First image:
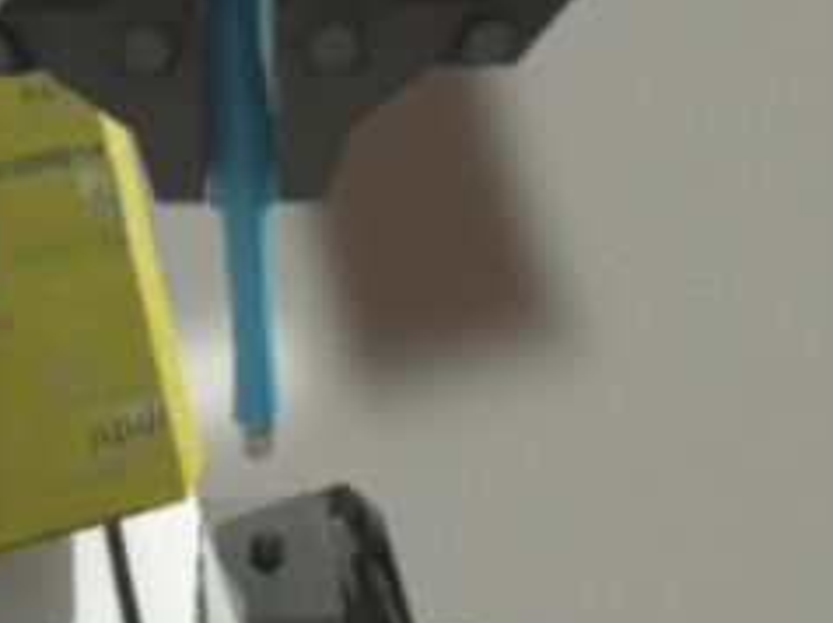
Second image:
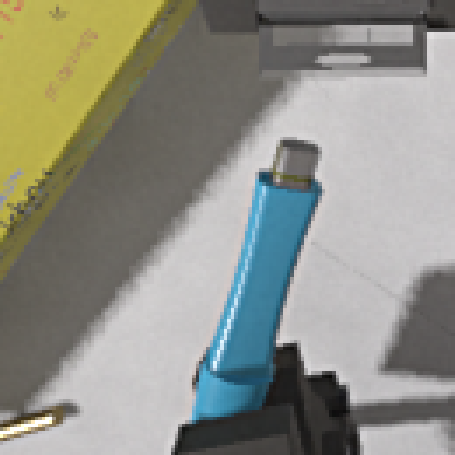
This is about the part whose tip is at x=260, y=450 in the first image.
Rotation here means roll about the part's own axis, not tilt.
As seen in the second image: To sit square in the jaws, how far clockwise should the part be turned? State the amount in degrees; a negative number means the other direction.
13
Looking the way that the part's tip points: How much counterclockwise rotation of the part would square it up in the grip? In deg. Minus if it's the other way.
13
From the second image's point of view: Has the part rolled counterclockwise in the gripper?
Yes
